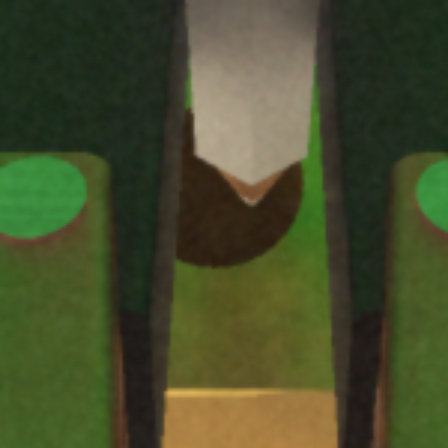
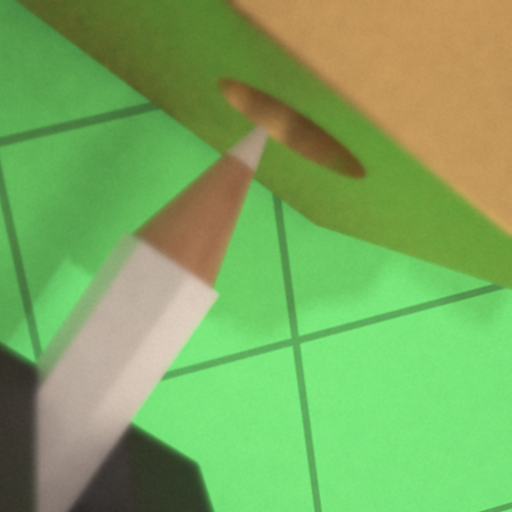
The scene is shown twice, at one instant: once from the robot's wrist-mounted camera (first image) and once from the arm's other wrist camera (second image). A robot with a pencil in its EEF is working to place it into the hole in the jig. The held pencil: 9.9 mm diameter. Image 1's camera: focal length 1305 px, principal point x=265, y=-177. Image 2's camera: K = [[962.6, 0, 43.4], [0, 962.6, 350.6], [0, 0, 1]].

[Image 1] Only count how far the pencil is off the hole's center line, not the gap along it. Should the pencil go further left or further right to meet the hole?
left

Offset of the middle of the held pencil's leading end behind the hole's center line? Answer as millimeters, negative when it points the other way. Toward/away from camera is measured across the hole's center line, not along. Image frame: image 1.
-2.6

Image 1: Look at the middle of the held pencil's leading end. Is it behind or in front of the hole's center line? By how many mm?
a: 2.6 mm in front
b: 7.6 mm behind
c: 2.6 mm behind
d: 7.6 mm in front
a

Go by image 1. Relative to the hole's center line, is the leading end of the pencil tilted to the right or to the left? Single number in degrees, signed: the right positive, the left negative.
0

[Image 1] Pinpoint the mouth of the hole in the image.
x=216, y=182

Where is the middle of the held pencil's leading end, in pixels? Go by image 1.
x=251, y=200

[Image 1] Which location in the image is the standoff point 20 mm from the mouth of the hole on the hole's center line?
x=211, y=68

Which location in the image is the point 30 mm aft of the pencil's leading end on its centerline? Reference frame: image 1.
x=252, y=13

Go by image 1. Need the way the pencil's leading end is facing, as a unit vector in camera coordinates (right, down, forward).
[-0.01, 0.64, 0.76]

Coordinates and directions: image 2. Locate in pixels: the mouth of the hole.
x=290, y=129

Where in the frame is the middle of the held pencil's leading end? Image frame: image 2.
x=263, y=128

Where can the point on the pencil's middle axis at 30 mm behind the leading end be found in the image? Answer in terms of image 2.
x=64, y=417

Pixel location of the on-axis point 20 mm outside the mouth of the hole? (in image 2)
x=159, y=318

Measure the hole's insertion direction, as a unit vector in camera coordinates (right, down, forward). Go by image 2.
[0.56, -0.82, -0.13]

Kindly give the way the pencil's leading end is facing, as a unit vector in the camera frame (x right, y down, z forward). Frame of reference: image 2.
[0.56, -0.82, -0.13]

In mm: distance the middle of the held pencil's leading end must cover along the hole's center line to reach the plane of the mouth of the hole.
1.8 mm

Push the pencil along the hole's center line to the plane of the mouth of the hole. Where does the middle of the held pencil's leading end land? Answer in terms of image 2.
x=276, y=109

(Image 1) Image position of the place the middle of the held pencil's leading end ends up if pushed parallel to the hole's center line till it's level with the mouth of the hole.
x=251, y=208
